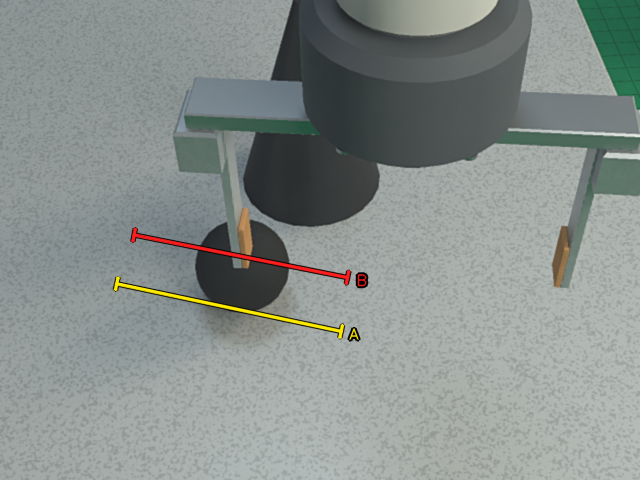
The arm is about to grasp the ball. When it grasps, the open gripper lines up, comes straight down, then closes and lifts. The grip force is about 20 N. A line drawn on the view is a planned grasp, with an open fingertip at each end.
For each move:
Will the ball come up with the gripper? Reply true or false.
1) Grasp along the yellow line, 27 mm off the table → false
